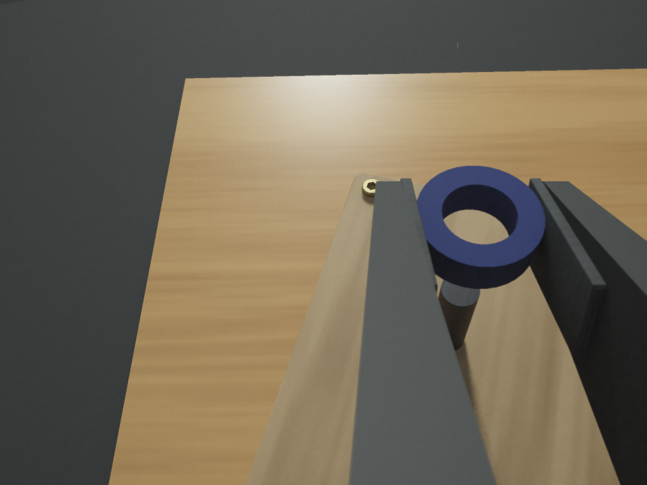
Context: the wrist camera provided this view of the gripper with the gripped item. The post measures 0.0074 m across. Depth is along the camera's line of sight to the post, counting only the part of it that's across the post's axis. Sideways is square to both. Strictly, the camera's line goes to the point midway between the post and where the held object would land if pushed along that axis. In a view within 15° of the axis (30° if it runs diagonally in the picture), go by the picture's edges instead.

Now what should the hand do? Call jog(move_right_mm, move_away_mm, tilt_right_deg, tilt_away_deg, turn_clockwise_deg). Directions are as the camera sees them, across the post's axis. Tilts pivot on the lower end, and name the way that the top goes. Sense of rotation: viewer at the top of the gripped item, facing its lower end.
jog(0.4, -1.1, 0, 0, 0)
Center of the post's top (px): (460, 289)
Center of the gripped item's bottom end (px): (473, 237)
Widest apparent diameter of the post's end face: 40 px
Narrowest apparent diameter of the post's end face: 33 px
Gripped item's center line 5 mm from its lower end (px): (477, 220)
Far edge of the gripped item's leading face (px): (485, 193)
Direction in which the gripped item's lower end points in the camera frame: [0.03, 0.58, 0.82]
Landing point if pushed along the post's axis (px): (459, 283)
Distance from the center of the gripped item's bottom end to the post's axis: 1.2 mm
